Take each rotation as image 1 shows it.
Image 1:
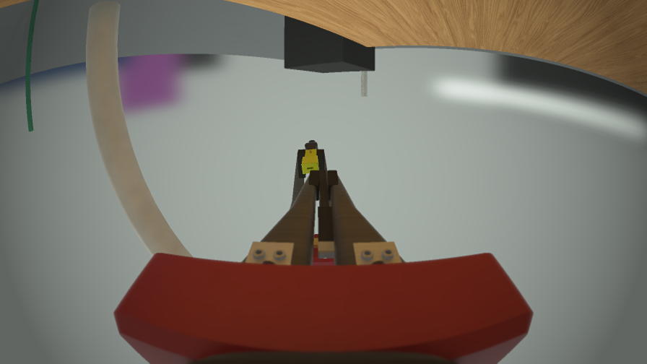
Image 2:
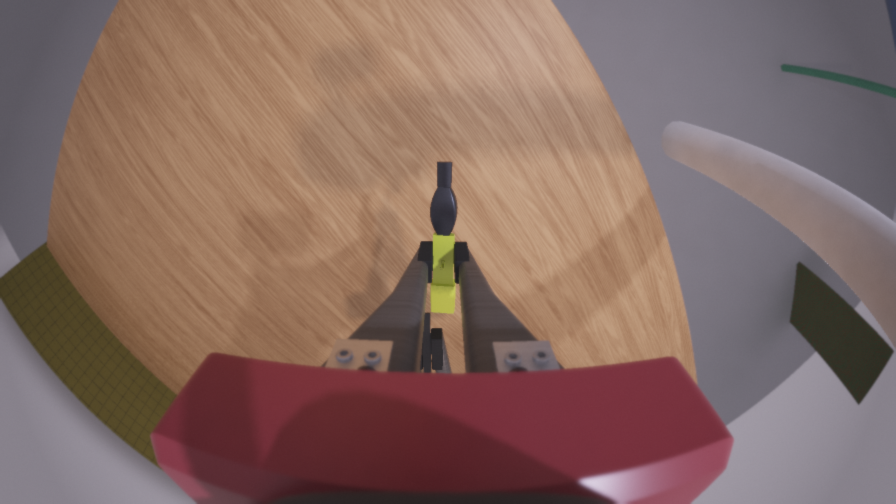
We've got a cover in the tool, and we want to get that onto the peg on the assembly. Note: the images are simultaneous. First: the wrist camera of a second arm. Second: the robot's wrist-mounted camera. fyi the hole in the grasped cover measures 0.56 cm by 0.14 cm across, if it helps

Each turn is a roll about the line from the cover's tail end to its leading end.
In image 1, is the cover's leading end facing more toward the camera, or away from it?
Toward

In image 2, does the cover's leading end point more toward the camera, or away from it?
Away

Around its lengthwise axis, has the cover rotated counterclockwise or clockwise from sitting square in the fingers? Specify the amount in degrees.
Counterclockwise, 6.1 degrees
